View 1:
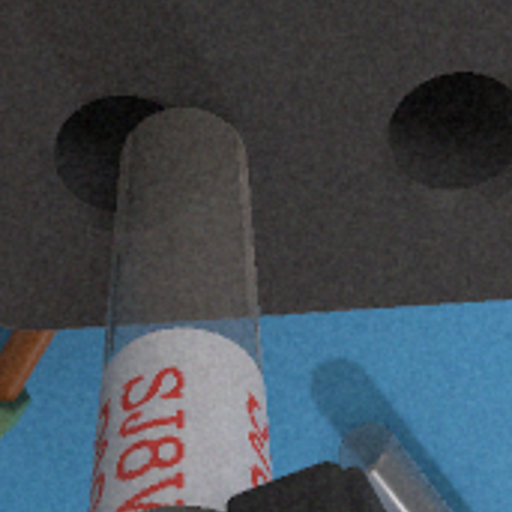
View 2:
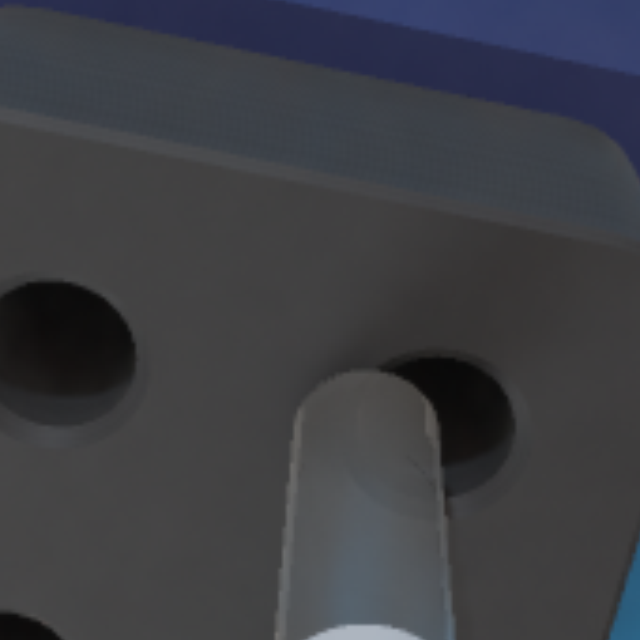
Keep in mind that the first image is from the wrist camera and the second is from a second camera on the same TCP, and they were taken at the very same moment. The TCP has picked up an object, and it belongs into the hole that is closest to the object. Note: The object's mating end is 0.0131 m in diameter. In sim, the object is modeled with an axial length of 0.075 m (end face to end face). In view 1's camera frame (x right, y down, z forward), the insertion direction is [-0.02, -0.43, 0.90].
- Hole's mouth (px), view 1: (122, 162)
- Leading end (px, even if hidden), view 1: (183, 158)
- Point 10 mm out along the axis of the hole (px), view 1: (120, 219)
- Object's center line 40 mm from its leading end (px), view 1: (182, 423)
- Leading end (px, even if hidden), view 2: (366, 428)
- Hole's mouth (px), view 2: (436, 436)
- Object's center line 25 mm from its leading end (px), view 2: (365, 597)
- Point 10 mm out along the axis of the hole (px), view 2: (439, 491)
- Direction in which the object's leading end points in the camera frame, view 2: [0.00, -0.38, 0.92]
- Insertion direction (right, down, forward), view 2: [0.01, -0.33, 0.94]
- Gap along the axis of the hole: 0.5 mm
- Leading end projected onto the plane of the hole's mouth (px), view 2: (366, 426)
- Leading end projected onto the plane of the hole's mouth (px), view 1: (183, 155)
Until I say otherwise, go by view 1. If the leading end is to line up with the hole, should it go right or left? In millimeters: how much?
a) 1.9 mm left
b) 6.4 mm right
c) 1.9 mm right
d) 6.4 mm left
d
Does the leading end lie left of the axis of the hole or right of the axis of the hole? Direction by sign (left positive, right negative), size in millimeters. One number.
-6.4
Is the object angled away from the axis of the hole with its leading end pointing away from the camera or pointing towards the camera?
Away
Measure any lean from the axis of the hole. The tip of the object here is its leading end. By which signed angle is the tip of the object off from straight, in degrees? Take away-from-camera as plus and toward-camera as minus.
+3°
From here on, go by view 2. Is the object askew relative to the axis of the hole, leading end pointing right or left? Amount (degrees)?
0 degrees
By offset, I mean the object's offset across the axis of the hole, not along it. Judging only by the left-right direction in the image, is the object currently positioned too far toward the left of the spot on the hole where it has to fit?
Yes
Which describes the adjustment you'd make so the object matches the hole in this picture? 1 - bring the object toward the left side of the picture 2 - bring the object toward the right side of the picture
2
